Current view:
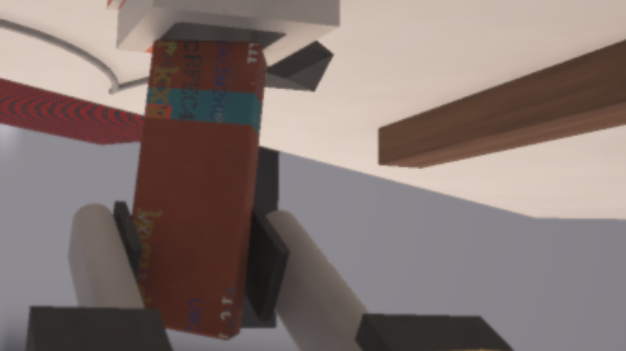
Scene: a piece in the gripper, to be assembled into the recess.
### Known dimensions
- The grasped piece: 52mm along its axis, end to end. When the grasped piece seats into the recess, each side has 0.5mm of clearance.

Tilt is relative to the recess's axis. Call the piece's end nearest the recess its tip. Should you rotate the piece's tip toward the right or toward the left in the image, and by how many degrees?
Toward the left, 4°
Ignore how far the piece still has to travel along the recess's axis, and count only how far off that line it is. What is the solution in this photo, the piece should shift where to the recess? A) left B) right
B
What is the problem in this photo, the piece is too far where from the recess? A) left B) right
A
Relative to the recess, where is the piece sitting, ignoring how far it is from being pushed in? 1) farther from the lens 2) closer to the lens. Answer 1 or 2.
1
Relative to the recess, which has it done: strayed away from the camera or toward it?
away
